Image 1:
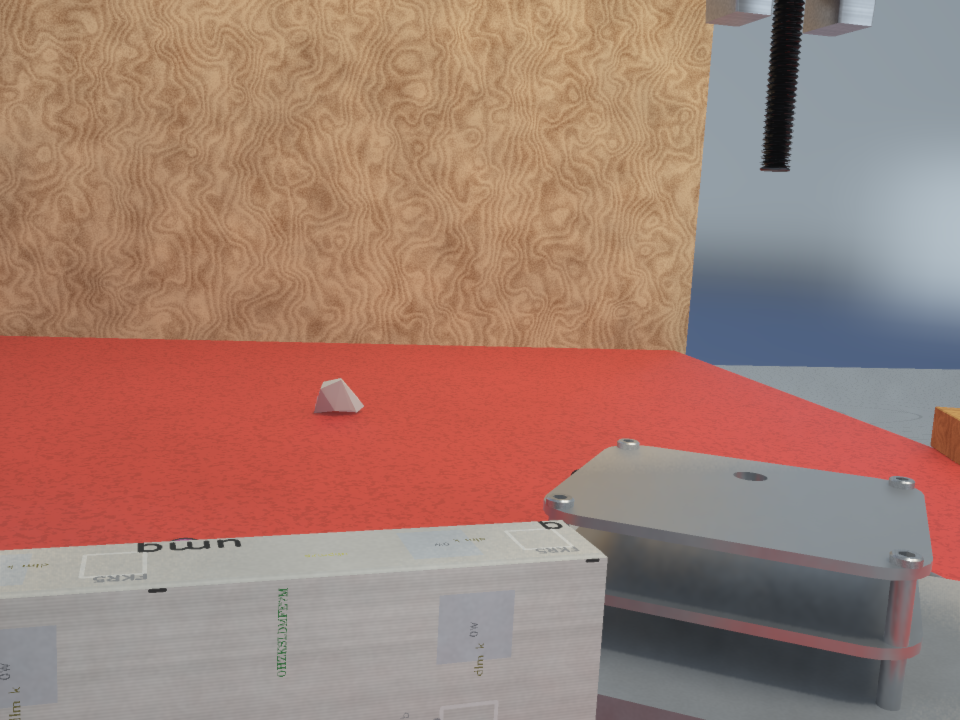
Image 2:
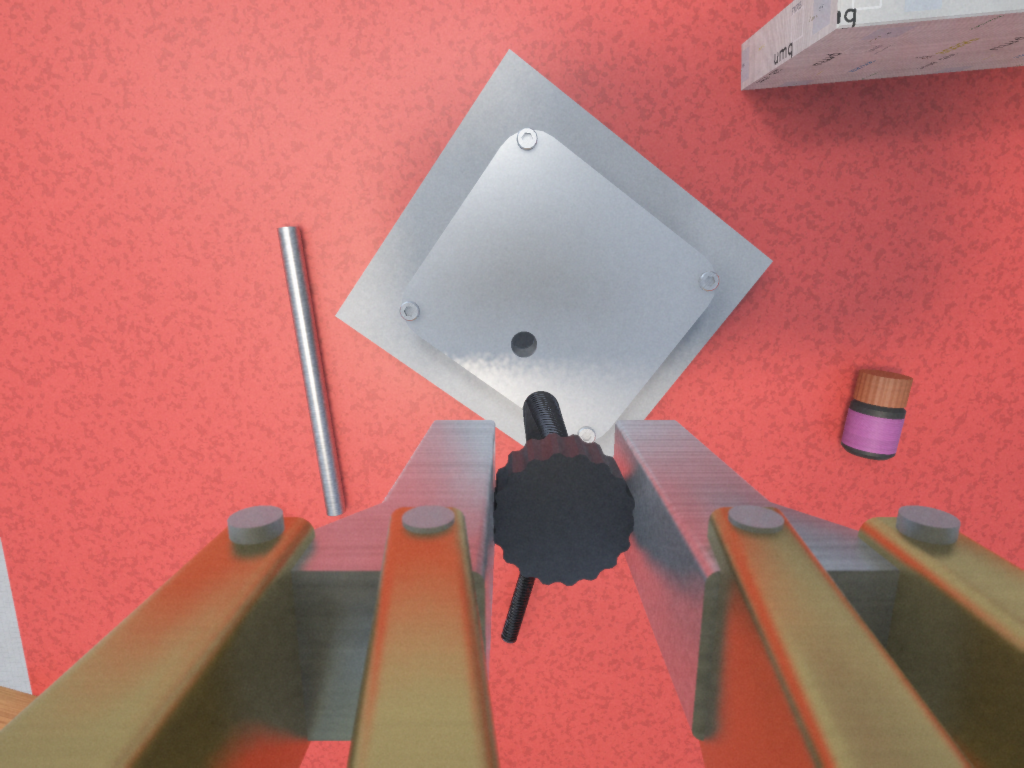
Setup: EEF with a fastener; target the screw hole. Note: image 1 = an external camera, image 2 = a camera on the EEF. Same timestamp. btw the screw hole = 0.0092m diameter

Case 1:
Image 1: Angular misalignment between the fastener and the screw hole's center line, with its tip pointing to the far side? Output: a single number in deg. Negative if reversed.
-1
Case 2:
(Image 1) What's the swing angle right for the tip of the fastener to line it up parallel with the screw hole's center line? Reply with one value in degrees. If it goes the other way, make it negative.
-1
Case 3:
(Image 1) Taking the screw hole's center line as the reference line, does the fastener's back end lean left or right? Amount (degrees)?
Left, 1°
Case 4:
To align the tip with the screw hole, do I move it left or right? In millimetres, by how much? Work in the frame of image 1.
Right, 1.3 mm
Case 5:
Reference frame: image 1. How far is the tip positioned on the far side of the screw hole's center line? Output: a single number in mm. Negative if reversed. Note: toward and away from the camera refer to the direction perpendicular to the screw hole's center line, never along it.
-0.7
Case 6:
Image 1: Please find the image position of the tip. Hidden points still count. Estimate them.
(774,171)
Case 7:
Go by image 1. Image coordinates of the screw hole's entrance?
(750,476)
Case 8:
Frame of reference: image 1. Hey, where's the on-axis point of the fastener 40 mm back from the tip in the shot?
(788,11)
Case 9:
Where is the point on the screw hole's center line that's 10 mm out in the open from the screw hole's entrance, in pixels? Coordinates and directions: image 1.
(753,440)
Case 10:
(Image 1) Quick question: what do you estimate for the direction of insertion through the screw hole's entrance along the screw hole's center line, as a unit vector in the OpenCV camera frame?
[-0.05, 0.99, 0.15]
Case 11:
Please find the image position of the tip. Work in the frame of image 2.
(540,407)
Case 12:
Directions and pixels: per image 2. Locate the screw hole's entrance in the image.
(524,344)
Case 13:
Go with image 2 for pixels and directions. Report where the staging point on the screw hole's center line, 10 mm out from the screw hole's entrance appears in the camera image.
(524,349)
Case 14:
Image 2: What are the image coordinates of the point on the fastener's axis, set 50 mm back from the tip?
(561,510)
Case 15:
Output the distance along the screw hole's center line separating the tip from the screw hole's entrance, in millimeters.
82.3 mm
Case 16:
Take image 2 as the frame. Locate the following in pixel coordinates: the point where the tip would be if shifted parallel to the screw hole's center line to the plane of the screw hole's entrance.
(528,344)
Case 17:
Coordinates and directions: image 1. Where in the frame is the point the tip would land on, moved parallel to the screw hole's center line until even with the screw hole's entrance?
(745,476)
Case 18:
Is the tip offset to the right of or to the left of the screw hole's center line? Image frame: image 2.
Right
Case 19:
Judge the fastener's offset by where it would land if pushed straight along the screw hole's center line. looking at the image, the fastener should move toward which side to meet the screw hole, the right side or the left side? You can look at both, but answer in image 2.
the left side
